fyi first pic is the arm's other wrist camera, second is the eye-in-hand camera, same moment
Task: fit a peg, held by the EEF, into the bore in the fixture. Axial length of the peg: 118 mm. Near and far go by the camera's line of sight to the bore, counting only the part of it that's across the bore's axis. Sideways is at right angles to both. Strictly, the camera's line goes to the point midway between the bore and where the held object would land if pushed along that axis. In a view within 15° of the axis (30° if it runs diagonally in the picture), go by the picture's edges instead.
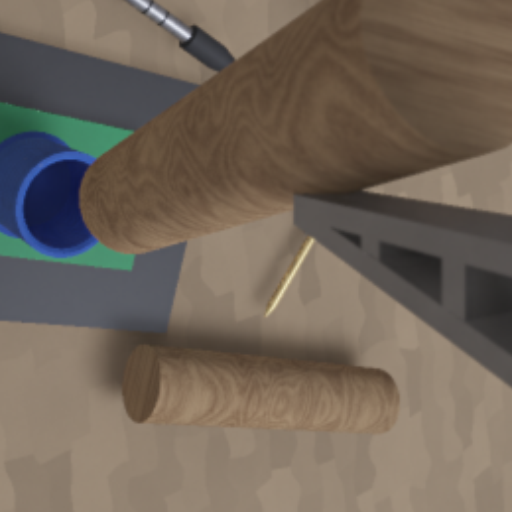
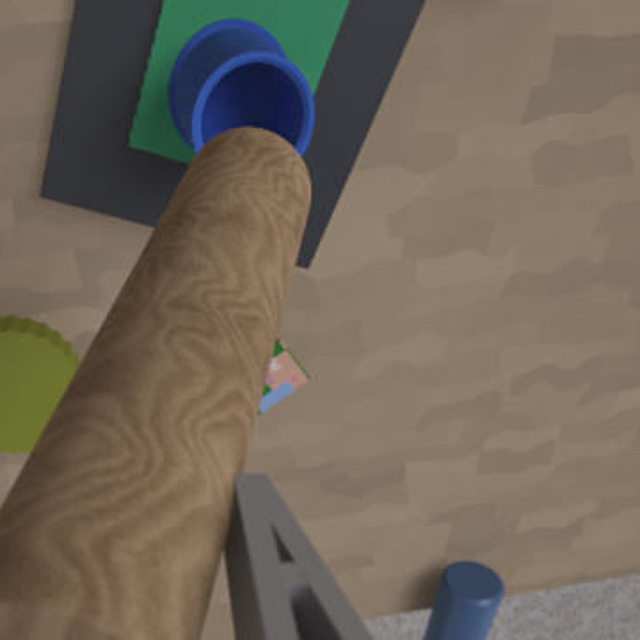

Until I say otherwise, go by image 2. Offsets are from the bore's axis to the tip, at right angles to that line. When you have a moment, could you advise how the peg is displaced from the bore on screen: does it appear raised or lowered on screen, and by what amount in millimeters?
Lowered, 1 mm

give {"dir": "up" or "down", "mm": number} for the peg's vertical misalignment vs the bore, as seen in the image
{"dir": "down", "mm": 1}

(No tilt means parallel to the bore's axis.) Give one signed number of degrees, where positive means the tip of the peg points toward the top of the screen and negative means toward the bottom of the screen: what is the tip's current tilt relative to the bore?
4.8

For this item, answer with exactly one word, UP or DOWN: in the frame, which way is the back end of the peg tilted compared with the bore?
DOWN

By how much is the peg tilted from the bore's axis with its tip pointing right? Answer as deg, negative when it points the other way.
+20.8

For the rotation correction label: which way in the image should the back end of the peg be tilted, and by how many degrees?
Right, 20.8°
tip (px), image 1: (131, 199)
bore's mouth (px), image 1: (68, 204)
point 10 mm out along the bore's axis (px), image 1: (81, 211)
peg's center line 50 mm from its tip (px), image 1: (215, 158)
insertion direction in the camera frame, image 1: [-0.51, -0.07, 0.86]
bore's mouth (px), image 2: (253, 124)
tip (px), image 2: (247, 195)
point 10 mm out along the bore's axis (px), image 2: (261, 135)
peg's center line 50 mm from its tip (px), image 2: (196, 324)
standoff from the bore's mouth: 47 mm
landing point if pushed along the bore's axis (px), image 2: (210, 132)
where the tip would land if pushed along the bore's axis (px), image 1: (61, 168)

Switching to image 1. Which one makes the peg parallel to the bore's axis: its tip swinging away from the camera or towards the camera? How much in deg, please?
towards, 15.6°

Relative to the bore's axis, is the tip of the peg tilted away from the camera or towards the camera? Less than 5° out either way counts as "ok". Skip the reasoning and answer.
away
